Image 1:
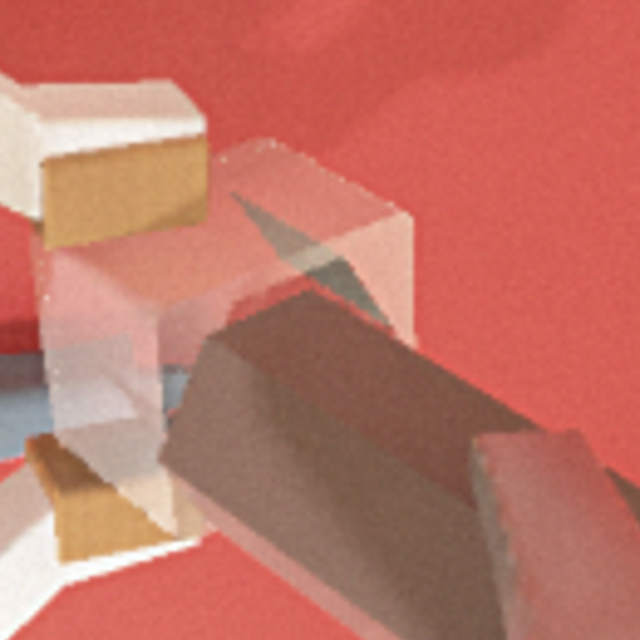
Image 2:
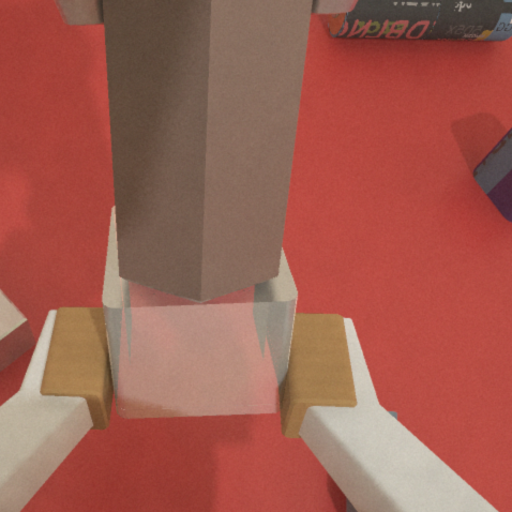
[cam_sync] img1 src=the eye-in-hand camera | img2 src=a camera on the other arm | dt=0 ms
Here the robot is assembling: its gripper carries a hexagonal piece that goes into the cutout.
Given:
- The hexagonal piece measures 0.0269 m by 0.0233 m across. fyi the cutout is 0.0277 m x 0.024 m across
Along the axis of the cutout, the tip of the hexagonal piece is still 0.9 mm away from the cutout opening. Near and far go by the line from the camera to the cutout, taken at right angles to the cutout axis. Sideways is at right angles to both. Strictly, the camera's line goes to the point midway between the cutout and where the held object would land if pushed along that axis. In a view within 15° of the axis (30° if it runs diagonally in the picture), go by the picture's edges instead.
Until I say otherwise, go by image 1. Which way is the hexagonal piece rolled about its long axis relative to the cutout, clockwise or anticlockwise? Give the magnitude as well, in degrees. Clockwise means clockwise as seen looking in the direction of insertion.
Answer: 1° clockwise
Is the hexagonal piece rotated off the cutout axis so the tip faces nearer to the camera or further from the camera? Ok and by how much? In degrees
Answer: 4° nearer
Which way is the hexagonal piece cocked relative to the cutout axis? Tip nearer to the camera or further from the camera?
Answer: Nearer
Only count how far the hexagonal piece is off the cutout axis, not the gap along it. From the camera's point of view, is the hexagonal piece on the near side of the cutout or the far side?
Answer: The near side.
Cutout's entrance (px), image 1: (295, 378)
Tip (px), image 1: (253, 404)
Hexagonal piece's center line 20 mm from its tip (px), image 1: (388, 494)
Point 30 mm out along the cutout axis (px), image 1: (490, 514)
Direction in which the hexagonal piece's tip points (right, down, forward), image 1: [-0.58, -0.50, 0.64]
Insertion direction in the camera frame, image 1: [-0.52, -0.51, 0.69]
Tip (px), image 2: (196, 260)
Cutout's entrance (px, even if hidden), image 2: (193, 245)
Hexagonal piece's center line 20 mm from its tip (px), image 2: (200, 133)
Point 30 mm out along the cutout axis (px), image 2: (192, 53)
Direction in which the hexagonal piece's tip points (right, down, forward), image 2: [0.01, 0.82, 0.57]
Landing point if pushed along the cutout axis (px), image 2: (196, 265)
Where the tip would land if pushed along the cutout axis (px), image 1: (248, 400)
